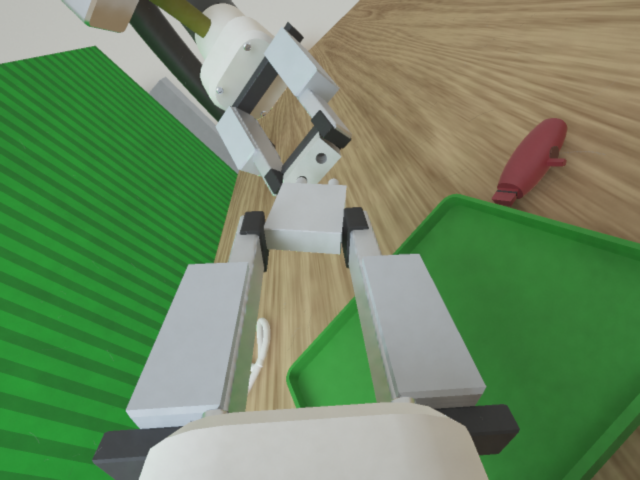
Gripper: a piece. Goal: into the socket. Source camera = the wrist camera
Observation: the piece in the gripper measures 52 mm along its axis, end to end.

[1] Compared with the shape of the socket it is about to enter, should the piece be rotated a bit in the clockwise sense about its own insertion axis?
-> No
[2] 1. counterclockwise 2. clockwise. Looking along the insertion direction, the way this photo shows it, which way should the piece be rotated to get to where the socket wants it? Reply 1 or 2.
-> 1
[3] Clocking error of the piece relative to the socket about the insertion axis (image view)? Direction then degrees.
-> CW 49 deg
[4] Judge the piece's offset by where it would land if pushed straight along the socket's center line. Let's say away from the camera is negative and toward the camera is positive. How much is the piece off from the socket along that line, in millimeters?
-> -1.7 mm
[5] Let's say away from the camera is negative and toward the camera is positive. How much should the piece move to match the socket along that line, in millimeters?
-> +1.7 mm
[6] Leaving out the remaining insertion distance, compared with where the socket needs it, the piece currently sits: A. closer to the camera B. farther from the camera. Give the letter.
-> B
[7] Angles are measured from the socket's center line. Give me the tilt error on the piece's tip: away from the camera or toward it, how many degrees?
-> Toward the camera, 4°
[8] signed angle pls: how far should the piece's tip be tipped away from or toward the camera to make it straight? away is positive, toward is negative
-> +4°
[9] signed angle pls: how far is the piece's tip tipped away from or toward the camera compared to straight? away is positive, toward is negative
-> -4°
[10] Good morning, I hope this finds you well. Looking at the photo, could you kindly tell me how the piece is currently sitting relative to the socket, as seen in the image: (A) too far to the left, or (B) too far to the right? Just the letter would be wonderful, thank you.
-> B
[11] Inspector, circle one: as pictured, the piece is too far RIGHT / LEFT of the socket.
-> Right
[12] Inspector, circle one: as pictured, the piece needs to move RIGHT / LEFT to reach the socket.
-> Left
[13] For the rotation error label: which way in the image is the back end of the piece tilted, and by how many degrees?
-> Left, 10°
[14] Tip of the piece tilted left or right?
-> Right
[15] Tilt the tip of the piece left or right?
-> Left
